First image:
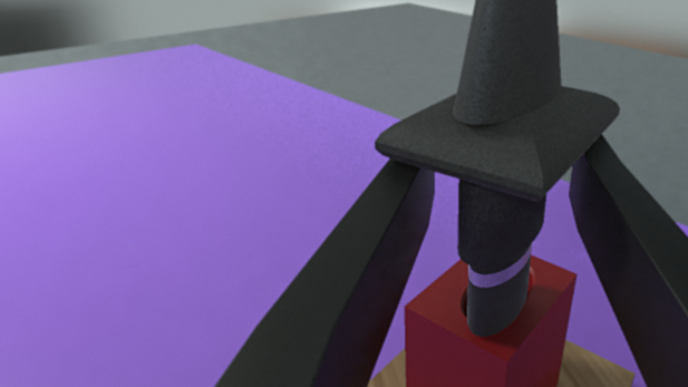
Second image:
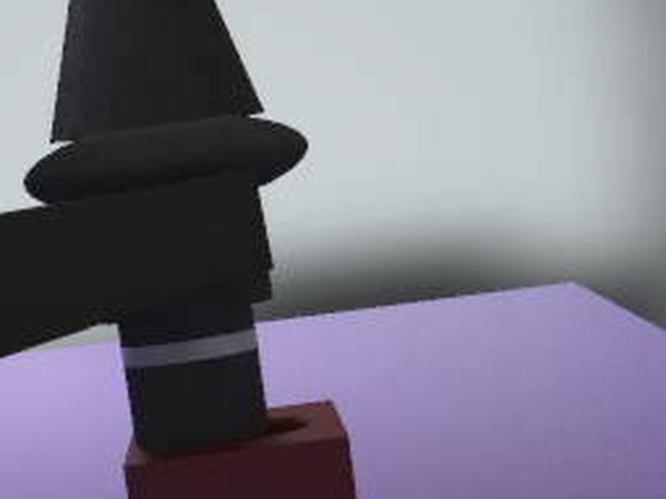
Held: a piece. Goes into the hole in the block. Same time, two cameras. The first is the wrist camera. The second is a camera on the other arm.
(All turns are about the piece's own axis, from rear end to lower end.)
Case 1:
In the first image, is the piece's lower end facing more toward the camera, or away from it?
away
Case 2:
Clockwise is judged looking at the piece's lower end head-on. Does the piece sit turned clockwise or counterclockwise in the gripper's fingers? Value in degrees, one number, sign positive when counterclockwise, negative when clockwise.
28
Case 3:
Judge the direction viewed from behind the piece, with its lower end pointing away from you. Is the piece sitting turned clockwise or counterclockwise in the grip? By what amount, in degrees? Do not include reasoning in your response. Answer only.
clockwise, 28°
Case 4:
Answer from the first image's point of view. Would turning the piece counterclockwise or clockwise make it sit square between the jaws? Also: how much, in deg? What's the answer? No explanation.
counterclockwise, 28°
